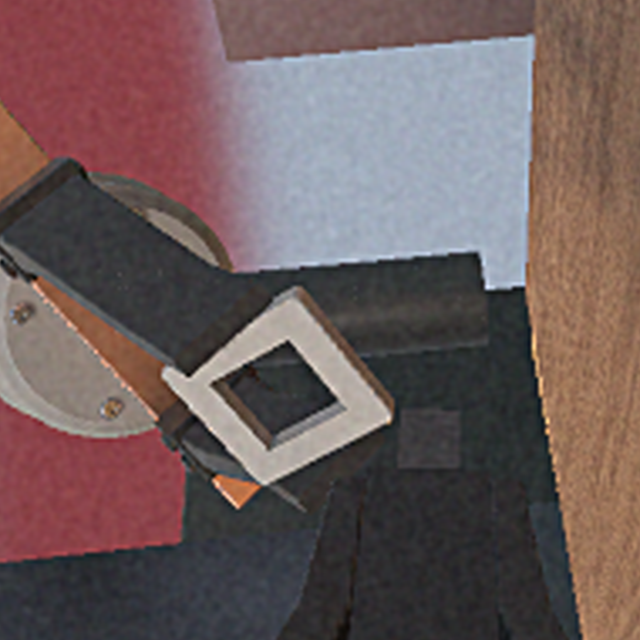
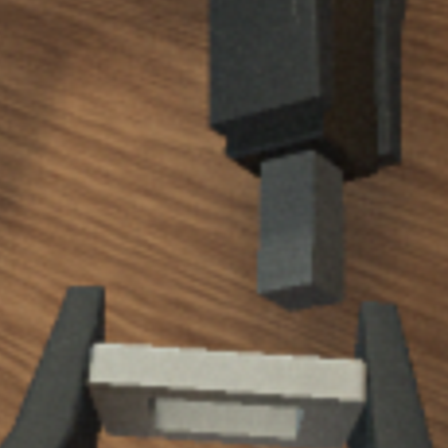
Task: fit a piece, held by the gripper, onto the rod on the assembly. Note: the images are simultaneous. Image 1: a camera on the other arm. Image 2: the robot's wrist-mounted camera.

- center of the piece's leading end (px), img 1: [278, 396]
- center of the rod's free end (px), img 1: [429, 434]
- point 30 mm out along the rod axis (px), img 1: [432, 342]
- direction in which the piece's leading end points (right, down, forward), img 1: [-0.01, 0.48, -0.87]
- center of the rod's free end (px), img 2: [300, 297]
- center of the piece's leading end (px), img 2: [228, 382]
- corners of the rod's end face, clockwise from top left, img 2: [256, 293], [312, 282], [344, 301], [290, 312]
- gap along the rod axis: 19.9 mm
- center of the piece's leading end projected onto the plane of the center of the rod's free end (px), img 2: [234, 226]
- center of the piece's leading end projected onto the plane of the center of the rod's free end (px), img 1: [261, 462]
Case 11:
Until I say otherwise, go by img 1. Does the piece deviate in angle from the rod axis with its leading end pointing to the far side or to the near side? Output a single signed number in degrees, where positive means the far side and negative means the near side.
+3.8
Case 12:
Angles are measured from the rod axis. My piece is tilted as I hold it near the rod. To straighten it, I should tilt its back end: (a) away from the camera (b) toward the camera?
a
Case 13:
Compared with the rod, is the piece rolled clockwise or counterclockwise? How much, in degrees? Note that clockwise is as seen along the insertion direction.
clockwise, 34.6°
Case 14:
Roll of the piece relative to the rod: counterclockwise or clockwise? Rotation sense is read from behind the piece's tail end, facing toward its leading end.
clockwise
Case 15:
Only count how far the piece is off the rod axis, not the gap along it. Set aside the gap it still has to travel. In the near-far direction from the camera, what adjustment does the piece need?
Move it nearer the camera.
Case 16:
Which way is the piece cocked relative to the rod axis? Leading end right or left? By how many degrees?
left, 1.0°
